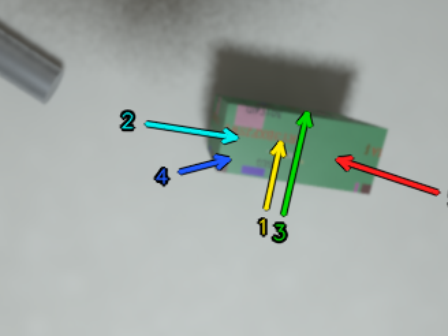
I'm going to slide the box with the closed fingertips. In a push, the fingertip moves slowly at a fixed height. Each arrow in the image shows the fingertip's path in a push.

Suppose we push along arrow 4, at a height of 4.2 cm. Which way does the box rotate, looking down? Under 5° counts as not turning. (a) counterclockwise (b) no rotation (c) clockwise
b
